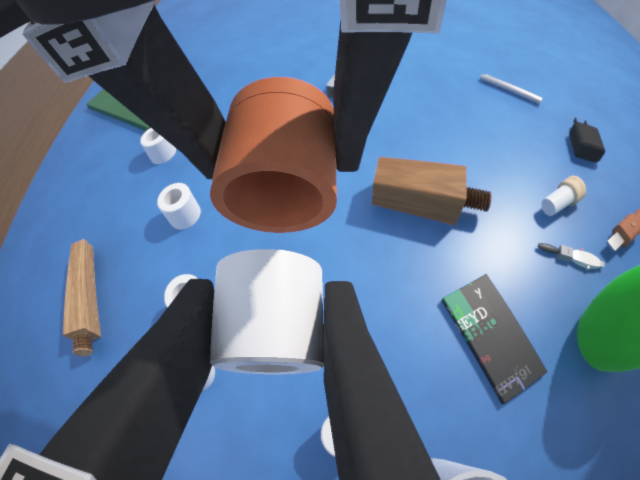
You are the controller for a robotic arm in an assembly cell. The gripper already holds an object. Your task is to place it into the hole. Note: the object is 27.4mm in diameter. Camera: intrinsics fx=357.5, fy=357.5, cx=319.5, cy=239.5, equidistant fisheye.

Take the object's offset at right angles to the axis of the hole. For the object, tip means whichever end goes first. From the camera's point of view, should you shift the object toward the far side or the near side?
The near side
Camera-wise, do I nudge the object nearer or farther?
nearer
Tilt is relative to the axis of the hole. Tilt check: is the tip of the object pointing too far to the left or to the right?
left
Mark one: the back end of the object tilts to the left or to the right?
right
